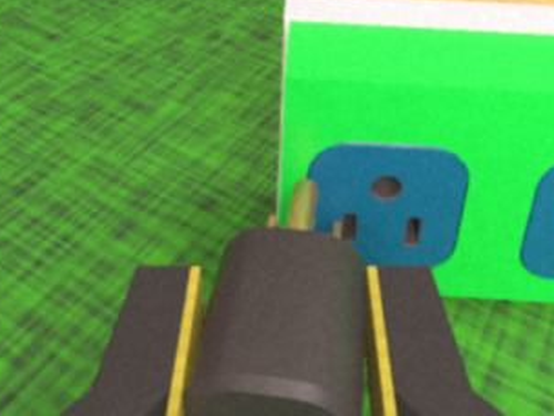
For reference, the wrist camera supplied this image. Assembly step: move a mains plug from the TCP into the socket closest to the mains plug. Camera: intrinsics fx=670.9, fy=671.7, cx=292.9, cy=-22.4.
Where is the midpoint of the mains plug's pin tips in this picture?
[305, 209]
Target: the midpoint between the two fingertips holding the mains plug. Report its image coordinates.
[284, 300]
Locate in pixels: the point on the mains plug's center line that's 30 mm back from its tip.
[284, 351]
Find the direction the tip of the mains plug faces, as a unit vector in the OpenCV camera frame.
[0.13, -0.43, 0.89]
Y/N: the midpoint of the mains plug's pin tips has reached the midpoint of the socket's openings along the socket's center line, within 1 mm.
Yes
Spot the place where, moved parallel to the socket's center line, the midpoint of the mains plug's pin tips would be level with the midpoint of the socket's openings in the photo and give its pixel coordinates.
[305, 206]
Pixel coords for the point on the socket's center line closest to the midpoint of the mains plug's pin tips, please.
[383, 213]
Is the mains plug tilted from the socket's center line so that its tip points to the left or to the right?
Right
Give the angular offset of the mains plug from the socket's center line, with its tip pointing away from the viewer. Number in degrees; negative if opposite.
0.7
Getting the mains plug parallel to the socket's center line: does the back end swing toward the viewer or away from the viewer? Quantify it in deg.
Away, 0.7 degrees
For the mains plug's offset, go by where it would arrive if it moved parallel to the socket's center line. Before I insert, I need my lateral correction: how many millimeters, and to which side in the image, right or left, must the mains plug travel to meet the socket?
15 mm, right
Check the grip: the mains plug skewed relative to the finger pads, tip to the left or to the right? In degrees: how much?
Right, 7.3 degrees
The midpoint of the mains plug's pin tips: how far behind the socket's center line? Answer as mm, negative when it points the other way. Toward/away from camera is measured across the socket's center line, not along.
-1
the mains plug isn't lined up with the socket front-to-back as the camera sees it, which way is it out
forward, toward the camera
